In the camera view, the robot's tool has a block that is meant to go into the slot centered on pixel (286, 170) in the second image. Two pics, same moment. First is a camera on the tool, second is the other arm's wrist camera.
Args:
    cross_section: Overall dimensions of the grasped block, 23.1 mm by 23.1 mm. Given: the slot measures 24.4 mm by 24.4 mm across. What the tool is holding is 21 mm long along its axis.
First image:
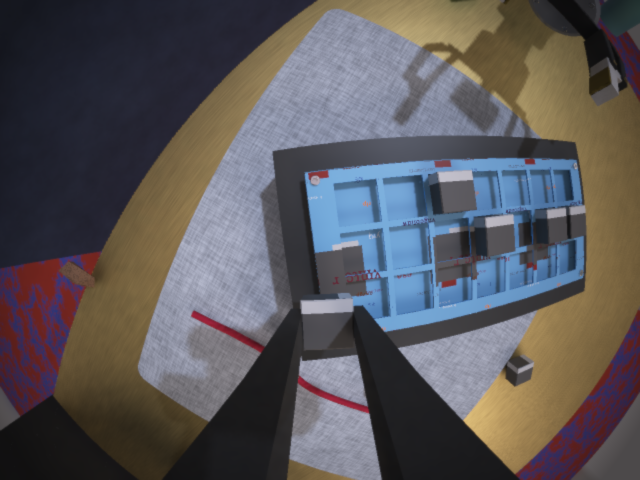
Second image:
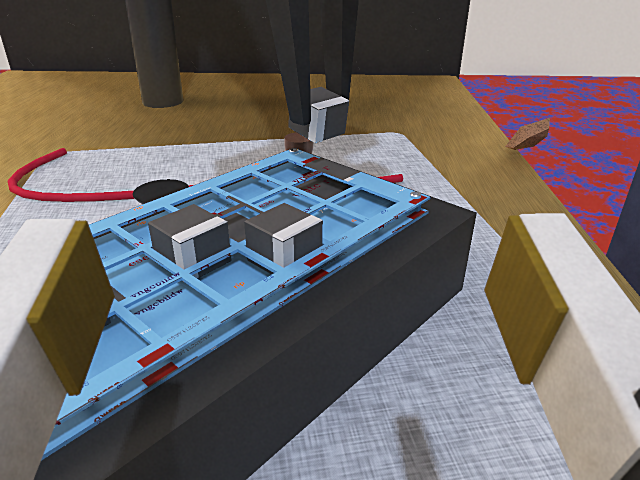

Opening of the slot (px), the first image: [368, 300]
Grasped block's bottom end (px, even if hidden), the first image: [327, 315]
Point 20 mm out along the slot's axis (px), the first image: [375, 311]
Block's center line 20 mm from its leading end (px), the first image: [327, 325]
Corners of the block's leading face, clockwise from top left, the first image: [305, 295], [347, 293], [349, 334], [307, 336]
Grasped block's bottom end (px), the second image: [316, 131]
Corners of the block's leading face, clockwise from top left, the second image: [289, 128], [317, 120], [343, 134], [315, 143]
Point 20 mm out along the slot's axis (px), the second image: [285, 136]
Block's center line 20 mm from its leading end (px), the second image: [319, 97]
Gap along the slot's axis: 16.6 mm
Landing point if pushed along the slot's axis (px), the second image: [316, 158]
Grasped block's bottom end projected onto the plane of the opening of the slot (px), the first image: [326, 306]
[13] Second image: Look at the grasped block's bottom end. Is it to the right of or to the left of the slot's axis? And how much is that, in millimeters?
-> Right, 17.1 mm
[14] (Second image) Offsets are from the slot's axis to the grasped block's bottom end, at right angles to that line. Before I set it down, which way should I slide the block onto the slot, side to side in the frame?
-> Left
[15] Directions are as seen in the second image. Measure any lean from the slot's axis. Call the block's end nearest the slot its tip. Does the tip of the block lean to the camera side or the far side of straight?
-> It leans to the far side, by 6°.
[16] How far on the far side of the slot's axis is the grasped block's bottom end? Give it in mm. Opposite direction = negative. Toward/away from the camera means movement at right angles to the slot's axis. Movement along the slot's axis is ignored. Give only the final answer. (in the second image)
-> 17.5
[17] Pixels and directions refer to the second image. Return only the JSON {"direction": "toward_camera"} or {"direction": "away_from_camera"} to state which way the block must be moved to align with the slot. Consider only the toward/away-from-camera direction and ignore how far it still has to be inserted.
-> {"direction": "toward_camera"}
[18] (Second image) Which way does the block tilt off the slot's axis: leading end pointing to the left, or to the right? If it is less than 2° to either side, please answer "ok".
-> Left
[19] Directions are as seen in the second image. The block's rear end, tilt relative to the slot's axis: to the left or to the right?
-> Right
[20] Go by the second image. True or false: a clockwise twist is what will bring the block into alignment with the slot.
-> False
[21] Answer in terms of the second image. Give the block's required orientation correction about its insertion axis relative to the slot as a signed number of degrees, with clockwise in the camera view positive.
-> -5°
